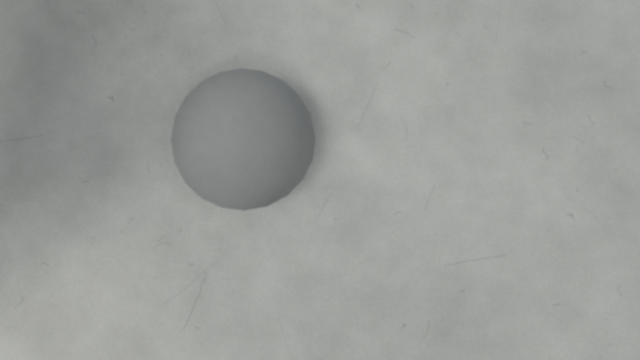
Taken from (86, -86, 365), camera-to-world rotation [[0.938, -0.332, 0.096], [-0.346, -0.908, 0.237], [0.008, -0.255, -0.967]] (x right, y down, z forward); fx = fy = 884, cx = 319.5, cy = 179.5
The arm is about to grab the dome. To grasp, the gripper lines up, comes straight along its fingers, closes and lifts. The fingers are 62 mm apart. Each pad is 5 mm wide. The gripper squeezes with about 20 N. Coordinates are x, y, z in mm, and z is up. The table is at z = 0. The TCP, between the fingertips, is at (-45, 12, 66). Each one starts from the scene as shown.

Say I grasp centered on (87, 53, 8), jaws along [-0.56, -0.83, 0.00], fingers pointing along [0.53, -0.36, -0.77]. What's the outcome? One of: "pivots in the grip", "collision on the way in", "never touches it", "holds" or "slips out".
collision on the way in

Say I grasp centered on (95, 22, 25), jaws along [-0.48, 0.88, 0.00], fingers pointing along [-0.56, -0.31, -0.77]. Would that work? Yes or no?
No
